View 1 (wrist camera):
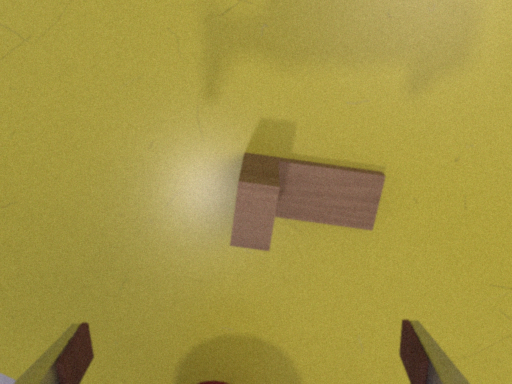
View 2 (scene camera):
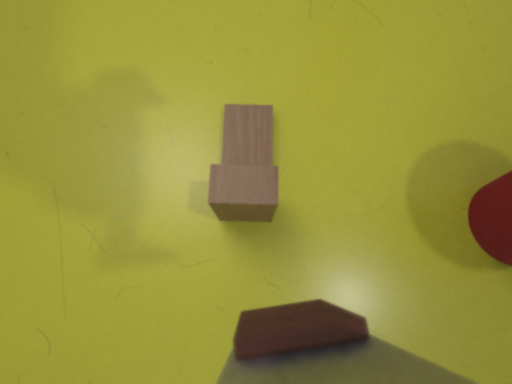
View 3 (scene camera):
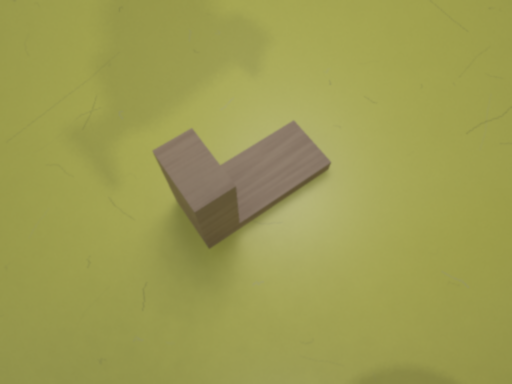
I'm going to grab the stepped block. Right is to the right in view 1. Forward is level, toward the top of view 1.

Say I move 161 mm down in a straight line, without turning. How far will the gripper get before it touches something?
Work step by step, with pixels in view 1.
Path of the gripper's tip: (244, 338) to (257, 181)
Height above the table: 154 mm to -8 mm
After 145 mm, a finger hits the stepped block at (340, 178).
Answer: About 145 mm
